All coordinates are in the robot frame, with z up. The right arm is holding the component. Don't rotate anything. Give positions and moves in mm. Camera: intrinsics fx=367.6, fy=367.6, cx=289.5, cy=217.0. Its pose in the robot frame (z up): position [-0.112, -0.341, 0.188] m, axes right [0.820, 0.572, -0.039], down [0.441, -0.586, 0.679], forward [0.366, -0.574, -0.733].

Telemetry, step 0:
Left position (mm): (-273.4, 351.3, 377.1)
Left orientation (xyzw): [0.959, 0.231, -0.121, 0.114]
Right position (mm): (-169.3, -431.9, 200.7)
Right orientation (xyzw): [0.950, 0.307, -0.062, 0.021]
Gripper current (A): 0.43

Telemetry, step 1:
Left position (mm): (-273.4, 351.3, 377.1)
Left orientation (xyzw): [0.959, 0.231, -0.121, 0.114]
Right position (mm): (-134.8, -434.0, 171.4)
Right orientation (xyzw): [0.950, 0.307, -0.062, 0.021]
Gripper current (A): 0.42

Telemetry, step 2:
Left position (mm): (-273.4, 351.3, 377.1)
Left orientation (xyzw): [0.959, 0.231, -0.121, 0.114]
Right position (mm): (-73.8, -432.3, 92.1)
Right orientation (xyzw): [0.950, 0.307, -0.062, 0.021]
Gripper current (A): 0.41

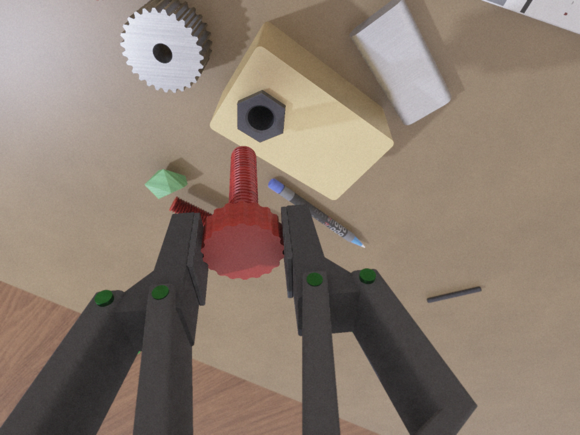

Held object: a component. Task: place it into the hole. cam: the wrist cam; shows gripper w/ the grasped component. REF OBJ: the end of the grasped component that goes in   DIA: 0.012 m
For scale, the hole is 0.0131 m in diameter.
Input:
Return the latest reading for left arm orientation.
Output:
[0.959, 0.231, -0.121, 0.114]

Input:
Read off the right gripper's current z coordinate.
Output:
92.1

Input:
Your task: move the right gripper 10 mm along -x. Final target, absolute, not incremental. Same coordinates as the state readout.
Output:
(-83.8, -432.3, 92.1)
